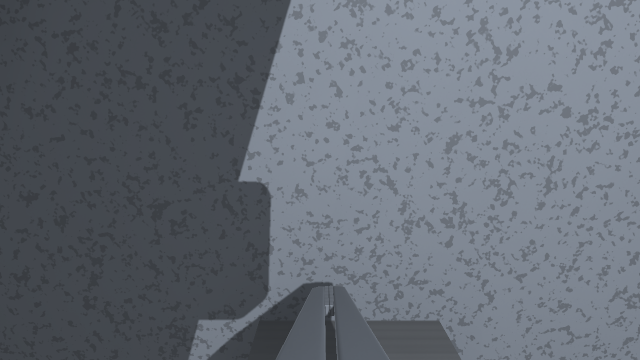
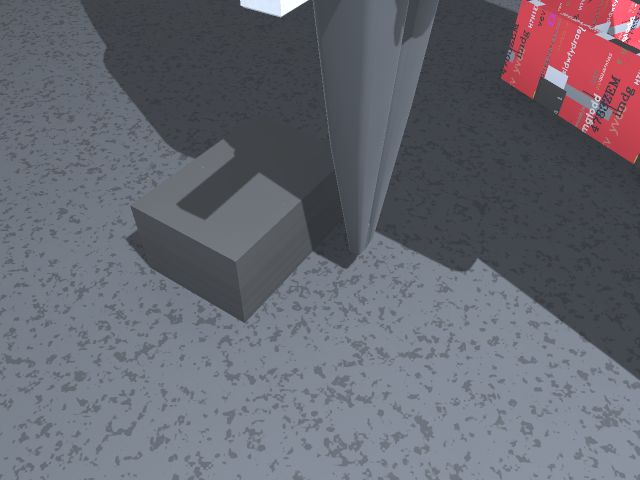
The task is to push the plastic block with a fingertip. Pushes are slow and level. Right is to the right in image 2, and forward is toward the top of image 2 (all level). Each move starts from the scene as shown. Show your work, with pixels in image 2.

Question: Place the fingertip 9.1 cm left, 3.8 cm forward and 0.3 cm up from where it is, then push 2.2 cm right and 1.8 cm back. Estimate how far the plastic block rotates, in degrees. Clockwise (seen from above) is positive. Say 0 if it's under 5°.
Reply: Center of mass: (251, 209)
Path: (168, 183) to (208, 209)
Looking along the push, its line passes 1.3 cm right of the center of mass.
Pushing on the right turns it counterclockwise.
Answer: -7

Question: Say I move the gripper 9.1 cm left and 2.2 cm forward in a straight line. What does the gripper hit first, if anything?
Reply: Path of the gripper's tip: (361, 246) to (163, 211)
Height above the table: 1.6 cm to 1.6 cm
After 2.2 cm, a finger hits the plastic block at (317, 185).
Answer: The plastic block

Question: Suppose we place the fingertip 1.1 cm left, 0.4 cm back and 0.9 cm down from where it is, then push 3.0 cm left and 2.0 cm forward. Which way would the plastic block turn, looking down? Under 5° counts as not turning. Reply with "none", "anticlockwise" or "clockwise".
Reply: Center of mass: (251, 209)
Path: (335, 267) to (270, 235)
Looking along the push, its line passes 0.1 cm right of the center of mass.
That leaves almost no lever to turn it.
Answer: none
